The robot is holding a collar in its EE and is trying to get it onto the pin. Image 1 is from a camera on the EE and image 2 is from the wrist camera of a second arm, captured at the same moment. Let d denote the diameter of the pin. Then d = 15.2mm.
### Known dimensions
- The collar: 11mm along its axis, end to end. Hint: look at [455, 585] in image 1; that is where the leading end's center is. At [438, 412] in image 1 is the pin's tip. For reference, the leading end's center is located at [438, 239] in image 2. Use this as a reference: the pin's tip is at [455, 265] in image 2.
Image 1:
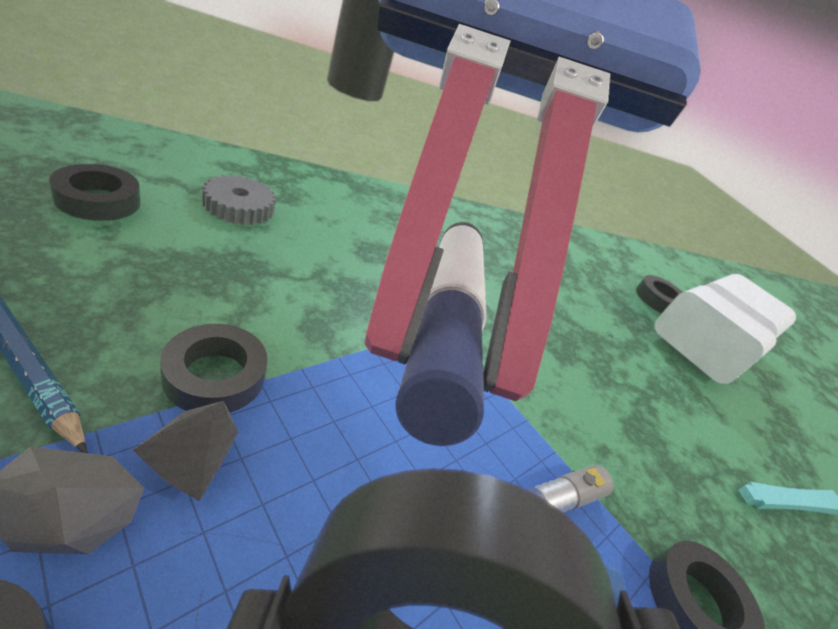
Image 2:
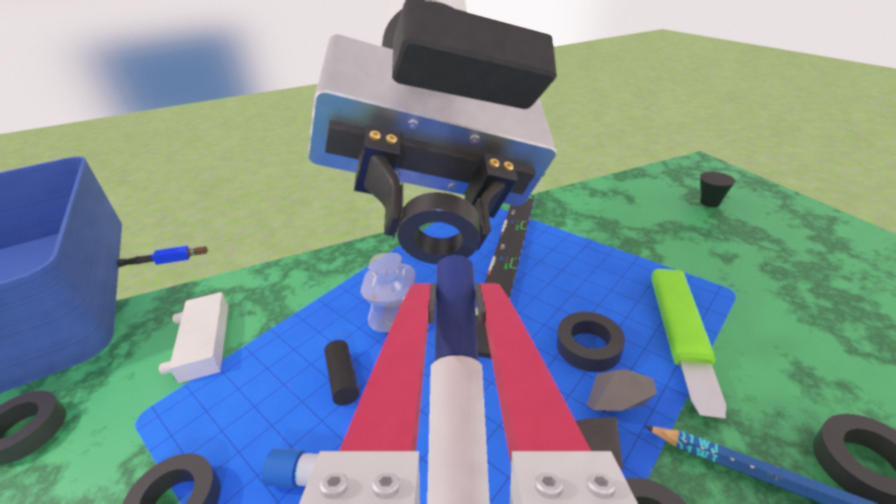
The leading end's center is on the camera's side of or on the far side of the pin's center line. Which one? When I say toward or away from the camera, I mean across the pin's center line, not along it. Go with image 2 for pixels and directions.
far side

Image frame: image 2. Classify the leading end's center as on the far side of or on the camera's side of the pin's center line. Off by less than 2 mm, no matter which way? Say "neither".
far side

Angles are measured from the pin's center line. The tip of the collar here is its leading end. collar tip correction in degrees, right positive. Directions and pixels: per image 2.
3

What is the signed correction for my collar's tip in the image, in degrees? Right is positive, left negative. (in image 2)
3°

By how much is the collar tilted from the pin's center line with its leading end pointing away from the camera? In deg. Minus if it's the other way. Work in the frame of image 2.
-1

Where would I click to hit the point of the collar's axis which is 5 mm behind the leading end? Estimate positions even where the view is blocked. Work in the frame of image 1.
[451, 623]

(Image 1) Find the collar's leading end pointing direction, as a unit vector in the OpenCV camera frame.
[0.19, -0.36, 0.92]

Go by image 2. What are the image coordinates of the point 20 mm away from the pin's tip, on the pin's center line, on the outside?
[454, 228]

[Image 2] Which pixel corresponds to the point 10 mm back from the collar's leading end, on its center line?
[439, 223]

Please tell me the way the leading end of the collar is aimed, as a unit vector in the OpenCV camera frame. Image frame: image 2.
[-0.06, 0.74, -0.67]

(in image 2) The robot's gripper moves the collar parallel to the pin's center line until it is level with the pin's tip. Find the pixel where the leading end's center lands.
[437, 278]

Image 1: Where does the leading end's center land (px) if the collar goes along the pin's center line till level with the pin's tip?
[461, 469]
